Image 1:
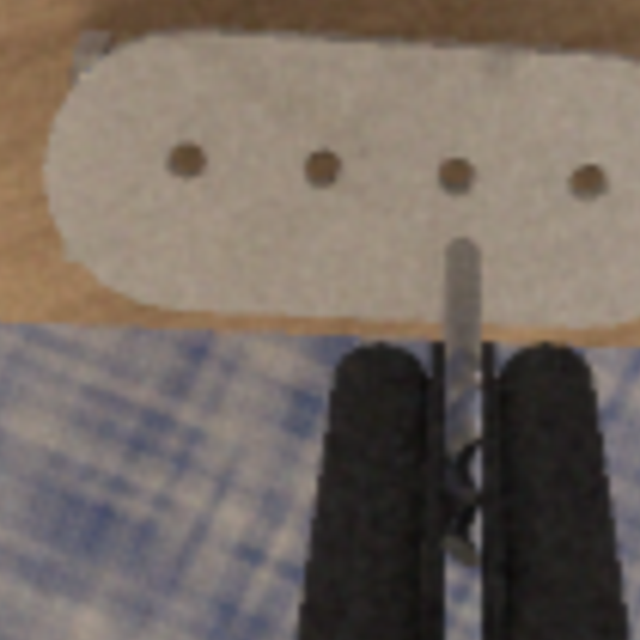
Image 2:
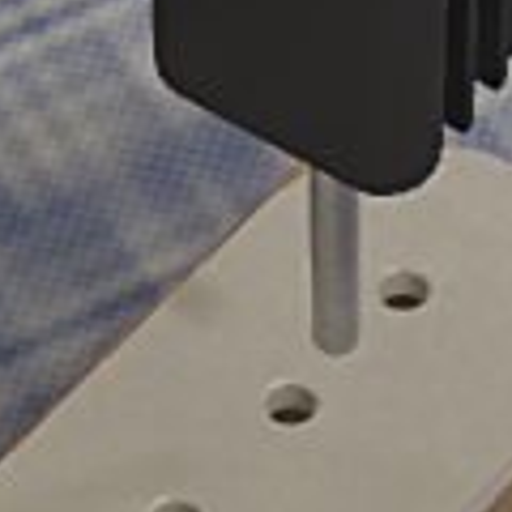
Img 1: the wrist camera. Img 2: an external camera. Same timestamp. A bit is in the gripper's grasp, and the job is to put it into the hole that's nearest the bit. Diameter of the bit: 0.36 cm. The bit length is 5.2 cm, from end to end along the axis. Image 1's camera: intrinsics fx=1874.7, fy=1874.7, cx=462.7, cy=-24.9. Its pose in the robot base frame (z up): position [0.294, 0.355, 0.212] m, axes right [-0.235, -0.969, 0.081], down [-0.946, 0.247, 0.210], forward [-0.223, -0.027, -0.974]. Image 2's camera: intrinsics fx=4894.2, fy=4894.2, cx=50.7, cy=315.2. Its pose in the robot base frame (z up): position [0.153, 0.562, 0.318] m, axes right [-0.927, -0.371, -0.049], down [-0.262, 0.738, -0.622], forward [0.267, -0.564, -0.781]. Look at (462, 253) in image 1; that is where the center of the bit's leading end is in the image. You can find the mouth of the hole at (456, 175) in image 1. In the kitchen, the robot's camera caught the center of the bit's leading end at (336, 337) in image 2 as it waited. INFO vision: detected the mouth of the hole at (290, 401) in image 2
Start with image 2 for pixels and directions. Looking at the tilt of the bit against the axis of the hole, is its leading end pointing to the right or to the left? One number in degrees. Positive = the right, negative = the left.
0
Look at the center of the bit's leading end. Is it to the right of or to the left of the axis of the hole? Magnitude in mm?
3 mm right
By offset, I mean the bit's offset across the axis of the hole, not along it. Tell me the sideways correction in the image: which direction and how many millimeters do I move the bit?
Left, 3 mm
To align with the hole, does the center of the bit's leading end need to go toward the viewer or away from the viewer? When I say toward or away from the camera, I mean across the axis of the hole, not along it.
away
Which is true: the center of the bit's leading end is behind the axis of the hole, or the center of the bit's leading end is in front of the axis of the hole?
in front
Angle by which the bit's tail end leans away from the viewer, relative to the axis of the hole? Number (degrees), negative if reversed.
-6
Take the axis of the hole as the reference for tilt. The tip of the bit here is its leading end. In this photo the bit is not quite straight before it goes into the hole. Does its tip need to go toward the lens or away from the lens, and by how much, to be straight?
Toward the lens, 6°
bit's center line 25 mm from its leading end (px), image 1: (462, 373)
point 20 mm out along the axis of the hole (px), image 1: (473, 244)
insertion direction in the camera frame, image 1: [-0.08, -0.21, 0.97]
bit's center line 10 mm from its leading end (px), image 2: (335, 261)
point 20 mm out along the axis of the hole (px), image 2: (287, 230)
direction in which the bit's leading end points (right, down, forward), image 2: [0.05, 0.54, 0.84]
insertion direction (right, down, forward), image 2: [0.05, 0.62, 0.78]
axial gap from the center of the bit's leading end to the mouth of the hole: 11 mm
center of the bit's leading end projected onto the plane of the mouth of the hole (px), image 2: (336, 429)
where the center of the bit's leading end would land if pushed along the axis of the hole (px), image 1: (453, 215)
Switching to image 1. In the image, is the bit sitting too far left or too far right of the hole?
Left
